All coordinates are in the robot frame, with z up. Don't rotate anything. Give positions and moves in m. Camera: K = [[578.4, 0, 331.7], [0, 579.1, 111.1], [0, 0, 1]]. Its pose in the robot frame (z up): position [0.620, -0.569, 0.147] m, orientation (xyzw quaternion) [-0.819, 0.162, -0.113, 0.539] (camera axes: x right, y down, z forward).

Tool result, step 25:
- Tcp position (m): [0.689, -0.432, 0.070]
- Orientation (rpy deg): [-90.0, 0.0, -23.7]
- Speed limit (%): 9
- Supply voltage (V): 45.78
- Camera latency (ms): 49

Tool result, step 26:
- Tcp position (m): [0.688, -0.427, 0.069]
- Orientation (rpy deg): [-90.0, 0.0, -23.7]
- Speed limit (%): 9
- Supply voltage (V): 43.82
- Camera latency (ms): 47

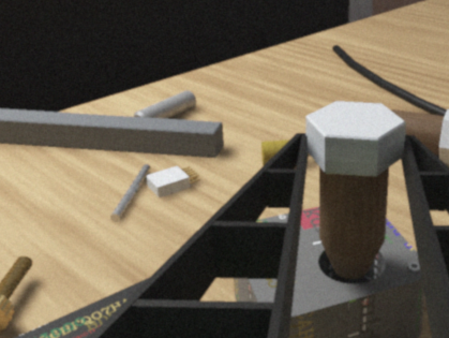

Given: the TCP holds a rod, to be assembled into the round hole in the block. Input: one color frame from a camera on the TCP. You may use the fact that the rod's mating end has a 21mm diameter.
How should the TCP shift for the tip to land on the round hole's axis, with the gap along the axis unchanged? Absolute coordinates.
[0.690, -0.424, 0.069]
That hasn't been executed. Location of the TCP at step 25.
[0.689, -0.432, 0.070]
